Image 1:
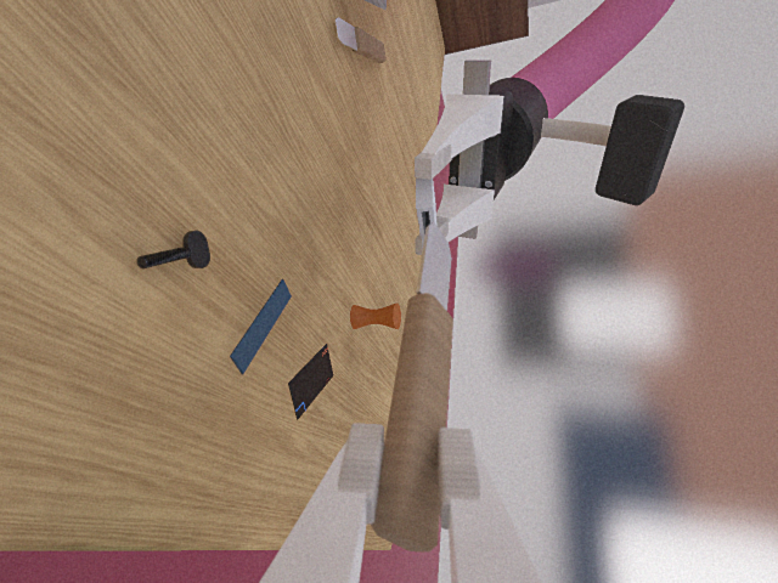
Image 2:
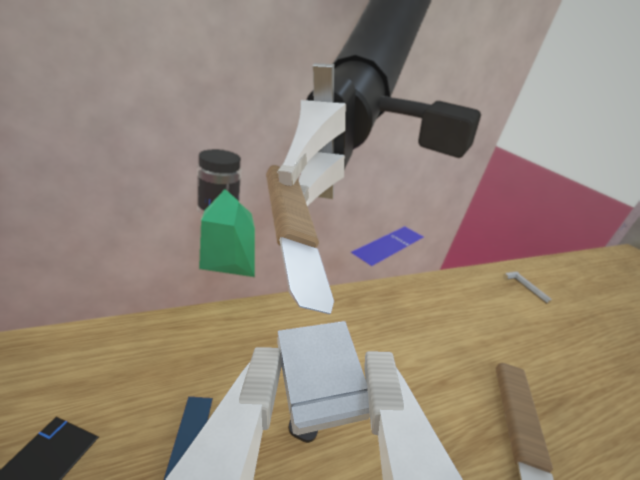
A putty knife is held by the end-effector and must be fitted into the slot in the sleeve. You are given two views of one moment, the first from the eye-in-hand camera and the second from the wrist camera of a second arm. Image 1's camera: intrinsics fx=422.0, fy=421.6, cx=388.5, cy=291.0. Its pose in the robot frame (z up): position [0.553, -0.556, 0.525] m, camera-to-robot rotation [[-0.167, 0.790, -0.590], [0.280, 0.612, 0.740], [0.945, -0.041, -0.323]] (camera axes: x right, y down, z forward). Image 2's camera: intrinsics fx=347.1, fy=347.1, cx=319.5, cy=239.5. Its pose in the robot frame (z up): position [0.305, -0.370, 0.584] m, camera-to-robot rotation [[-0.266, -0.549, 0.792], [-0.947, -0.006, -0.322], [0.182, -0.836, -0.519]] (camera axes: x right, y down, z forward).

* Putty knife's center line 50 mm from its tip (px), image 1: [431, 312]
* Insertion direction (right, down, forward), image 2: [0.24, 0.66, -0.71]
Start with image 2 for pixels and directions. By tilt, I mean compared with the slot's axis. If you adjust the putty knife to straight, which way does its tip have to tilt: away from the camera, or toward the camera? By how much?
Away from the camera, 7 degrees
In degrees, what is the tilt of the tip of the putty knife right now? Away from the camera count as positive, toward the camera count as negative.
-7°
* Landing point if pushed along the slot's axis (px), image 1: [439, 224]
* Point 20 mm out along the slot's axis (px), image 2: [301, 294]
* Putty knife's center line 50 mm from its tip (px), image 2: [298, 241]
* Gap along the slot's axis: 5.7 mm
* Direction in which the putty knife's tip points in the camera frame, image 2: [0.19, 0.57, -0.80]
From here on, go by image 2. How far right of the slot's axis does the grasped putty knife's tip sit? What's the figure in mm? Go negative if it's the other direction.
+3.9
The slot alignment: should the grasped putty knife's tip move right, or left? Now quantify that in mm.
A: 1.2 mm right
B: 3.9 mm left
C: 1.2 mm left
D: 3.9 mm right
B
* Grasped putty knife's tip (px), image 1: [440, 232]
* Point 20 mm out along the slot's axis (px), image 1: [428, 258]
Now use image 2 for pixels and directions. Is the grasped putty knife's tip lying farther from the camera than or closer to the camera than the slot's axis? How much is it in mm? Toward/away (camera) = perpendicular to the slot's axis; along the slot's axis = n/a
Closer, 5.5 mm
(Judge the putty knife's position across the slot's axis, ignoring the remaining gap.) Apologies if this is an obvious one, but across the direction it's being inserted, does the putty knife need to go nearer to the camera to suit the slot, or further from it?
further
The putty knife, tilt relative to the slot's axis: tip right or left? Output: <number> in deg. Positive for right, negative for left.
-1
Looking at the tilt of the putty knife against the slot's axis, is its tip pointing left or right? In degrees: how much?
Left, 1°
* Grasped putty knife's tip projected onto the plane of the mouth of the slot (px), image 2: [318, 321]
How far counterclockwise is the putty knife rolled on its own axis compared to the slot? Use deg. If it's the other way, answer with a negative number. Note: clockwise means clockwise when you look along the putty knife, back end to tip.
+24
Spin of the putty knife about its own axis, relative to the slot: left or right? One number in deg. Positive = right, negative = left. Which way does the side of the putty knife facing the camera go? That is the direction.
+24
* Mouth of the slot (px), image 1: [427, 229]
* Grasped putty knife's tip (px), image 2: [315, 310]
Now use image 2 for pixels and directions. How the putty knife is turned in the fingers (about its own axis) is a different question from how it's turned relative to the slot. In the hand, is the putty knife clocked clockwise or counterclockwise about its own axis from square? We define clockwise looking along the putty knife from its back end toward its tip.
Counterclockwise
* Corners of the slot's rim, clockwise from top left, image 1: [421, 211], [428, 210], [433, 245], [426, 246]
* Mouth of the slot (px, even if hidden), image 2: [311, 331]
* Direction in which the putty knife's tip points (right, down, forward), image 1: [0.16, -0.74, 0.65]
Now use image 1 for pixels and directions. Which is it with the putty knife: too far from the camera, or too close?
Too close to the camera, 2.7 mm.
